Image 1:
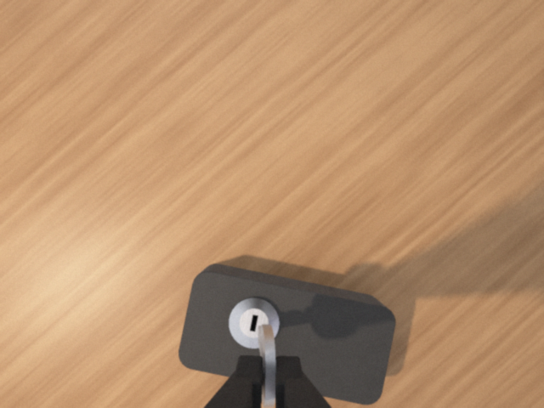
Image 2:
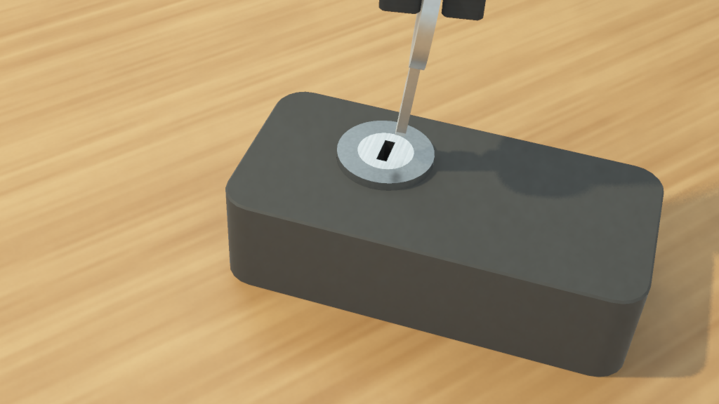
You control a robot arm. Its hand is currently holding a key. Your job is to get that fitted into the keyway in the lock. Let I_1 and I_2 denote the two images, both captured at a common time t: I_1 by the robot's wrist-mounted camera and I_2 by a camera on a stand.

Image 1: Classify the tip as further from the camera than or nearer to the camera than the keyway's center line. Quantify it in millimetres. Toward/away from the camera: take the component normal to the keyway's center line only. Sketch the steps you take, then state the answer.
Image 1: tip at x=260, y=329, keyway at x=254, y=323
Image 2: tip at x=400, y=132, keyway at x=385, y=150
Let g be the gap along the axis, d the offset away from image 1's camera, and s the offset to the right in image 1
s ≈ 3.1 mm
In image 1 it looks 2.4 mm out along the axis: 0.29 g + 0.96 d - 0.03 s = 2.4
In image 2 it looks 4.4 mm out along the axis: 0.77 g - 0.63 d - 0.1 s = 4.4
Solving: g = 6.6 mm, d = 0.6 mm
=> 0.6 mm further

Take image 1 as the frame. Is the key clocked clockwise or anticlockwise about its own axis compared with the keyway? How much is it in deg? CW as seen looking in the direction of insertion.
11 degrees anticlockwise

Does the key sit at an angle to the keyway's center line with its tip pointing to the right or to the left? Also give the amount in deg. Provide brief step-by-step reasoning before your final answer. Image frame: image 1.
Tip at x=260, y=329
30 mm back along its center line: x=265, y=358
If it were straight, that would be at x=257, y=356
The difference has a component of 8.3 px to the right
At about 2.82 px/mm, that's 8.3 / 2.82 = 2.9 mm
Its back end leans asin(2.9 / 30) = 6° that way, so its tip points to the left
=> 6 degrees left
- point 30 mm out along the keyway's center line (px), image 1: x=250, y=347
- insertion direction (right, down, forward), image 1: [0.00, 0.02, 1.00]
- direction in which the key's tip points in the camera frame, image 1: [-0.09, 0.00, 1.00]
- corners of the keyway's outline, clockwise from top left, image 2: x=385, y=140, x=395, y=142, x=386, y=161, x=376, y=159
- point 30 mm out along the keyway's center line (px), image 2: x=394, y=43
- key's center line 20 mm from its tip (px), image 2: x=415, y=62
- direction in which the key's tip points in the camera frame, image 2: [-0.14, 0.71, 0.69]
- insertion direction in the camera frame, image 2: [-0.05, 0.73, 0.68]
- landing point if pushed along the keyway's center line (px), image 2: x=398, y=154
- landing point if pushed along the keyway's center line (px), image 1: x=260, y=325

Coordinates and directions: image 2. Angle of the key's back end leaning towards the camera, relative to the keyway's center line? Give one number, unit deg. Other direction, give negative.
+1

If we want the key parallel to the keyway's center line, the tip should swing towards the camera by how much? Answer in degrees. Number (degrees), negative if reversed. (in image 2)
+1
